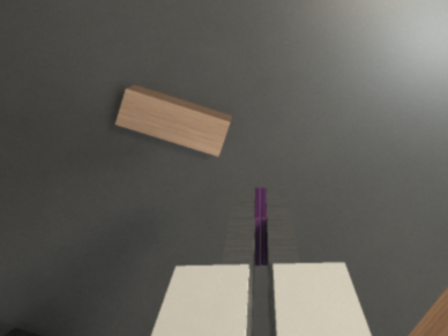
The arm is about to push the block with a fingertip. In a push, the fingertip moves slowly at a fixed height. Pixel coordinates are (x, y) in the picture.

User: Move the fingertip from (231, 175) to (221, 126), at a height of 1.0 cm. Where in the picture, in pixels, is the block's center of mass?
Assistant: (176, 119)

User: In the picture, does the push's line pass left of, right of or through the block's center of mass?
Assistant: Right of it

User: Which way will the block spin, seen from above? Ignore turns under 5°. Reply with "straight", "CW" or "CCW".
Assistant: CCW
